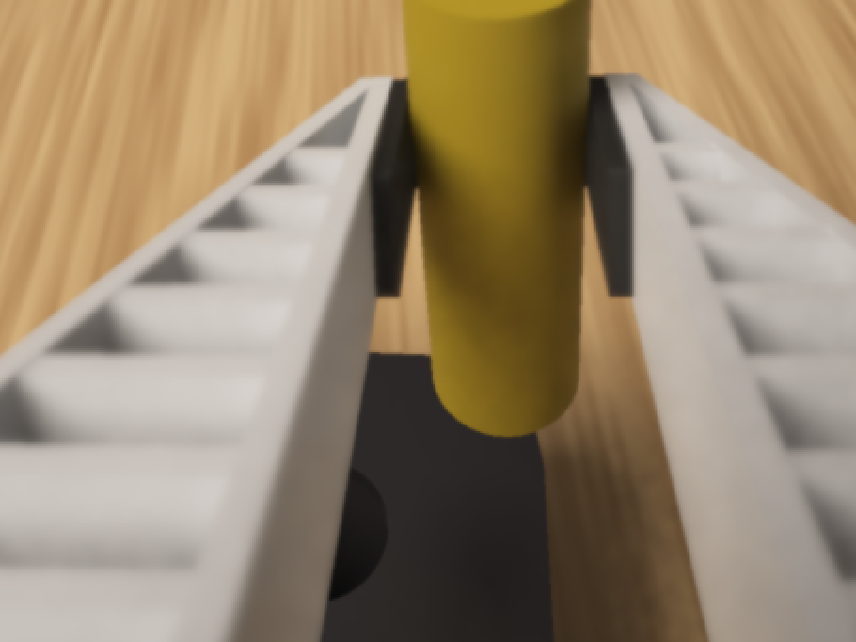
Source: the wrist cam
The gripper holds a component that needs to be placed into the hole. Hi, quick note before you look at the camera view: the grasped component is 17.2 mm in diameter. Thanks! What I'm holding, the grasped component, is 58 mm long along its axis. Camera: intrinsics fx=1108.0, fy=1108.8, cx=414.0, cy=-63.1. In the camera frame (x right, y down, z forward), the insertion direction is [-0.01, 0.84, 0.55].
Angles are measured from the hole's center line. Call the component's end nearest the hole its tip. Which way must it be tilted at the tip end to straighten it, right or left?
left

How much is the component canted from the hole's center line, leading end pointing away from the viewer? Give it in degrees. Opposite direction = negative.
-0.1

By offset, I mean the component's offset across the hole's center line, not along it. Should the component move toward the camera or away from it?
toward

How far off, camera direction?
6.4 mm too far from the camera.

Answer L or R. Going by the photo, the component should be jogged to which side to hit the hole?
L

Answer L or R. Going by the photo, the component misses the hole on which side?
R

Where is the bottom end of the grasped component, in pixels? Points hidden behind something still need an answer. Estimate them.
(505, 368)

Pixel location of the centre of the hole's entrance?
(317, 528)

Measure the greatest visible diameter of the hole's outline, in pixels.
148

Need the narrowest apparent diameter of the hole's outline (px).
137

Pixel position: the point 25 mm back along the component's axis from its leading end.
(501, 220)

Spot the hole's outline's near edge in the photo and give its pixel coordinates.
(311, 603)

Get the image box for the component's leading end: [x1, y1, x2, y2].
[432, 308, 579, 435]

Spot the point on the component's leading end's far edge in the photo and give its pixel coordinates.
(500, 308)

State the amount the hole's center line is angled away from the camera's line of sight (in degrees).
29.0

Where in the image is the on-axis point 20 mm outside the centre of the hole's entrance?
(309, 432)

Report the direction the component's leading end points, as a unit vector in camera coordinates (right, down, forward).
[0.06, 0.84, 0.54]

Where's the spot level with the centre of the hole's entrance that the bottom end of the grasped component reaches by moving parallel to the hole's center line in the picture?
(496, 479)

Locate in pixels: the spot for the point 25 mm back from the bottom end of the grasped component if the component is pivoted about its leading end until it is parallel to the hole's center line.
(517, 220)

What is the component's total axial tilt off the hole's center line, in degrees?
3.8
